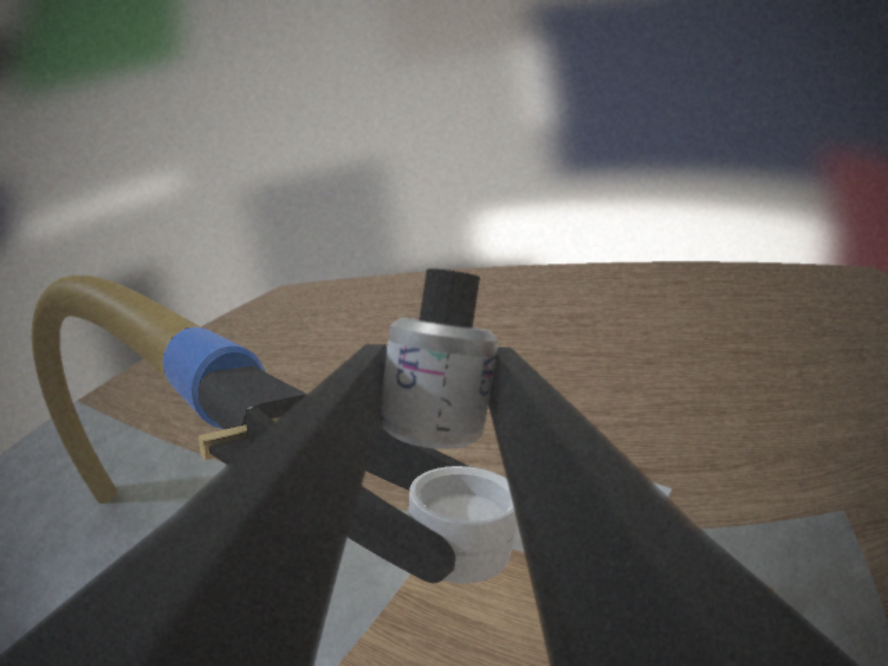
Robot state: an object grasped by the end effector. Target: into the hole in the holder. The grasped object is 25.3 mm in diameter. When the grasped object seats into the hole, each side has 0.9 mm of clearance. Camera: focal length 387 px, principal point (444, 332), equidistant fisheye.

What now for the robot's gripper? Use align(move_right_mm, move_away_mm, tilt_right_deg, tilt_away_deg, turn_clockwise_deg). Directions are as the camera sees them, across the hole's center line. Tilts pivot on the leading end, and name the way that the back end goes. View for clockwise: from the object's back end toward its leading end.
align(11.1, 13.3, -4, -5, 0)
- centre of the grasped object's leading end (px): (430, 432)
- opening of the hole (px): (466, 491)
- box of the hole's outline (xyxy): [420, 470, 511, 517]
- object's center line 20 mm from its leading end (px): (441, 352)
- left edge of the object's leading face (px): (387, 425)
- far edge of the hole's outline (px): (466, 470)
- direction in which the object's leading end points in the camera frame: [-0.14, 0.99, 0.06]
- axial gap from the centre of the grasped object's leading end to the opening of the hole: 23.8 mm
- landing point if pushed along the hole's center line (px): (424, 512)
